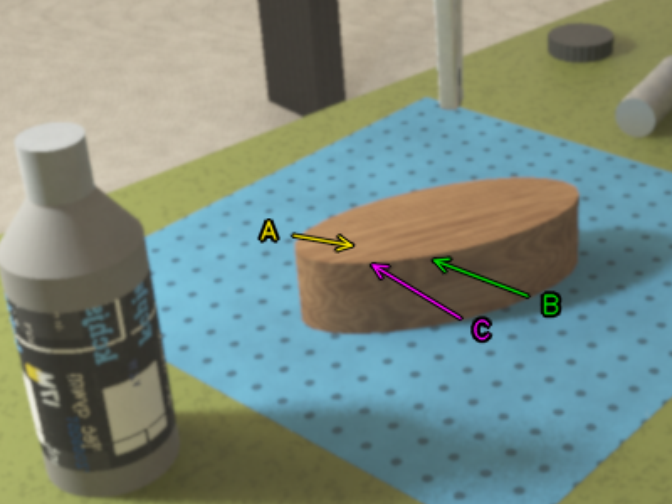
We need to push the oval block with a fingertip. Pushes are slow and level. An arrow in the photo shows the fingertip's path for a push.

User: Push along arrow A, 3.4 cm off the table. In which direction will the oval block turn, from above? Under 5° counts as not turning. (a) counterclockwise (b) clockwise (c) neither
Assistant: a
